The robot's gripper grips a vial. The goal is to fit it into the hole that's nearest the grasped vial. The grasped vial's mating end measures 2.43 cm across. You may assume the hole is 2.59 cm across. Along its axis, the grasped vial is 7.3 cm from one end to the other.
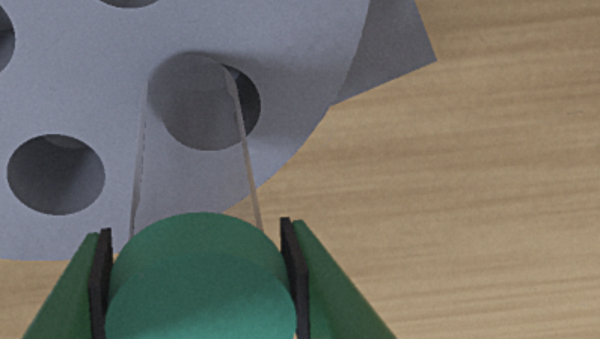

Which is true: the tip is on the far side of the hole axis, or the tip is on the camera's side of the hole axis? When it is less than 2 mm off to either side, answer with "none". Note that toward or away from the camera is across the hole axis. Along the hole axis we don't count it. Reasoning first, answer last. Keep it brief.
Tip at (189, 96), hole at (210, 108)
Gap along the axis ≈ 2.1 mm
Pushed straight in, it lands at (189, 92)
Its miss has a component of 17.5 px towards the camera
Scale that way ≈ 3.43 px/mm
Offset = 17.5 / 3.43 = 5.1 mm
Final answer: Camera's side
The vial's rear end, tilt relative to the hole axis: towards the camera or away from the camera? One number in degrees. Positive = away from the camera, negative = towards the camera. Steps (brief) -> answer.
If it were straight, the vial would be seen about 29° from end-on
It's seen about 29° from end-on
Its rear end leans 29 - 29 = 0°
Final answer: 0
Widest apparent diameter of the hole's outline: 101 px
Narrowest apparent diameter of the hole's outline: 87 px
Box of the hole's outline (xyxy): [160, 63, 260, 150]
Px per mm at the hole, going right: 3.9
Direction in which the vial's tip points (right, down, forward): [-0.05, -0.37, 0.93]
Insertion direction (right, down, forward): [-0.05, -0.38, 0.92]
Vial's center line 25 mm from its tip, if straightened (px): (192, 153)
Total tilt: 1 degree
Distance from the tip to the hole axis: 7.3 mm
